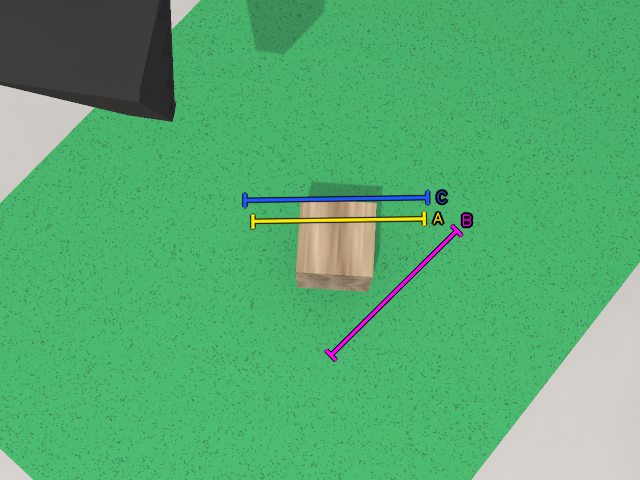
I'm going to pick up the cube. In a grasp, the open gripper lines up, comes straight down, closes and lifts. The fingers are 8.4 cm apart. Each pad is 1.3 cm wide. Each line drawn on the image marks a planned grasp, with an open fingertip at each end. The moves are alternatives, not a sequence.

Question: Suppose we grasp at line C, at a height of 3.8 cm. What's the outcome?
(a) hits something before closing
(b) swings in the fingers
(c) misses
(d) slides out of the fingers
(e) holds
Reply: c

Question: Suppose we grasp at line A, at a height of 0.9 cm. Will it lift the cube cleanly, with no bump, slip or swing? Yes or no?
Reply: Yes
